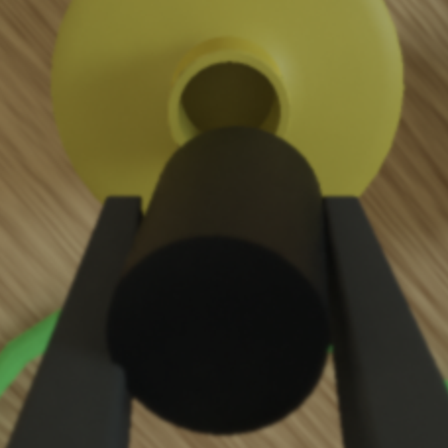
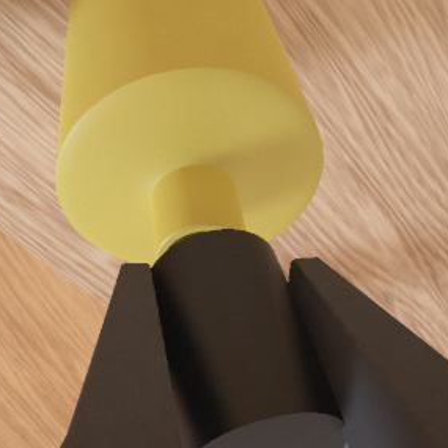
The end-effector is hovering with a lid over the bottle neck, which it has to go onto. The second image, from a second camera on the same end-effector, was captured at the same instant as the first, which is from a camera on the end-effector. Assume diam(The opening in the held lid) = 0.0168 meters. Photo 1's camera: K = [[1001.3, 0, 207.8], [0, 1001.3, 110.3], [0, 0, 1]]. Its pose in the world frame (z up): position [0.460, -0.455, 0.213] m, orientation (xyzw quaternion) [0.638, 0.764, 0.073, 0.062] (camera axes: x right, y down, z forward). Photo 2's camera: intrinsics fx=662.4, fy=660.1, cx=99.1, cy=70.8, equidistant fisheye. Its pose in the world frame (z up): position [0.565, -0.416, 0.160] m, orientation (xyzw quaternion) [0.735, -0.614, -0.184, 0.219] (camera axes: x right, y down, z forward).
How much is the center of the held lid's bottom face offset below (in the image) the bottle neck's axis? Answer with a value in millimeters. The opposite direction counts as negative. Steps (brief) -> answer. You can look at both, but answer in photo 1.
Leading end at [238, 205], bottle neck at [229, 112]
Gap along the axis ≈ 11.8 mm
Pushed straight on, it lands at [235, 179]
Its miss has a component of 67.2 px toward the bottom of the picture
Scale that way ≈ 7.53 px/mm
Offset = 67.2 / 7.53 = 8.9 mm
Answer: +8.9
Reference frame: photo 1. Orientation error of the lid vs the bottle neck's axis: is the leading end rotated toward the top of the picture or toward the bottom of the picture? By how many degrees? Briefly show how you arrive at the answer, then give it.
Leading end at [238, 205]
30 mm back along its center line: [218, 331]
If it were straight, that would be at [247, 300]
The difference has a component of 31.8 px toward the bottom of the picture
At about 10.51 px/mm, that's 31.8 / 10.51 = 3.0 mm
Its tail end leans asin(3.0 / 30) = 6° that way, so its leading end points toward the top of the picture
Answer: Up, 6 degrees
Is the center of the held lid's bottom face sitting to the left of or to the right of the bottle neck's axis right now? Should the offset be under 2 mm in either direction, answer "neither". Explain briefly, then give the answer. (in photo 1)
Leading end at [238, 205], bottle neck at [229, 112]
Gap along the axis ≈ 11.8 mm
Pushed straight on, it lands at [235, 179]
Its miss has a component of 7.0 px to the right
Scale that way ≈ 7.72 px/mm
Offset = 7.0 / 7.72 = 0.9 mm
Answer: neither
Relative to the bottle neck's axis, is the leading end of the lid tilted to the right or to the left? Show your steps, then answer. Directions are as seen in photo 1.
Leading end at [238, 205]
30 mm back along its center line: [218, 331]
If it were straight, that would be at [247, 300]
The difference has a component of 29.2 px to the left
At about 11.15 px/mm, that's 29.2 / 11.15 = 2.6 mm
Its tail end leans asin(2.6 / 30) = 5° that way, so its leading end points to the right
Answer: Right
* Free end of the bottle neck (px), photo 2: [203, 257]
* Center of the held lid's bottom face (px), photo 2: [212, 278]
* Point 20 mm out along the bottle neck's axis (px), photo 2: [216, 355]
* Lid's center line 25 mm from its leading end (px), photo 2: [254, 416]
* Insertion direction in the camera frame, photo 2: [0.00, -0.55, 0.84]
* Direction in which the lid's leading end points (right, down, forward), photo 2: [-0.09, -0.46, 0.88]
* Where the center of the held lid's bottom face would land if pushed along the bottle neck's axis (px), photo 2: [203, 221]
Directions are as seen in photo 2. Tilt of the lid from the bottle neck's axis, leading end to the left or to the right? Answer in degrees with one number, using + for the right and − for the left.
-6
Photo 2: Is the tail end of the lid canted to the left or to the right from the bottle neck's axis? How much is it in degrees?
Right, 6 degrees
